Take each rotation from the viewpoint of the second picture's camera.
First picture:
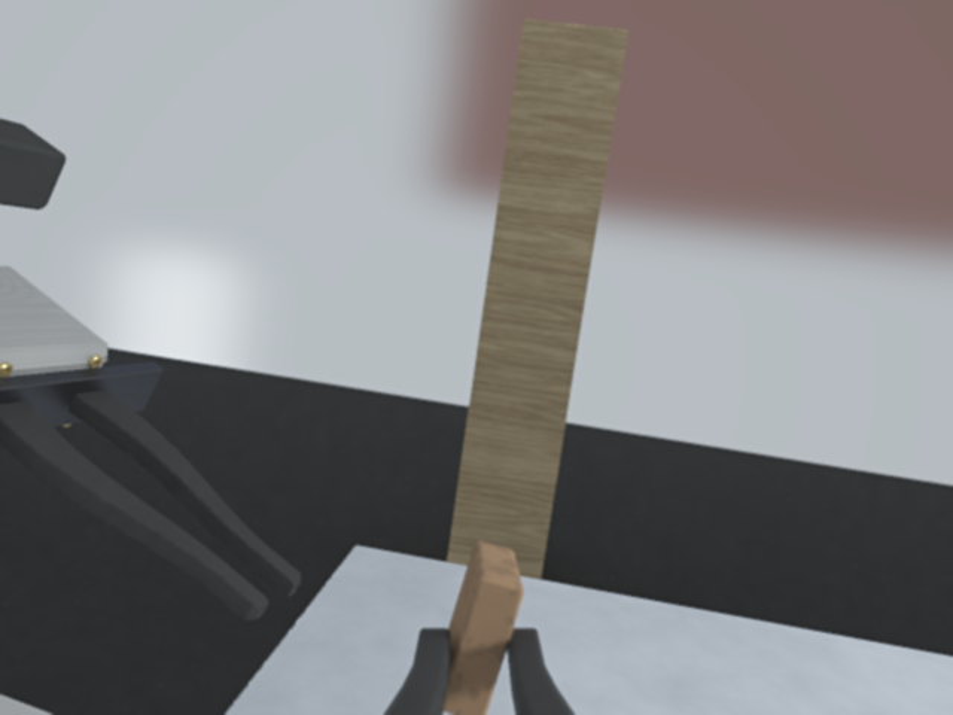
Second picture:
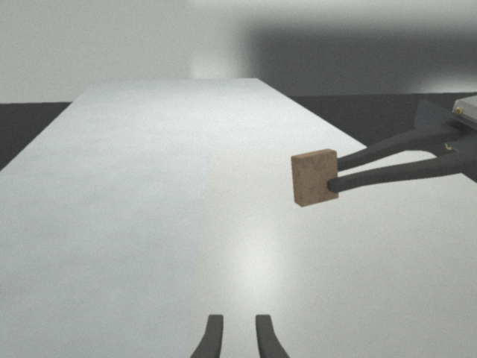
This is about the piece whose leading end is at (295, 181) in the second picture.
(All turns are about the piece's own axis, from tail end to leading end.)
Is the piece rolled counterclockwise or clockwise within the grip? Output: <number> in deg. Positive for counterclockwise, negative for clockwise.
17

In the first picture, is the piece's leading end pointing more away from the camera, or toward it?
away
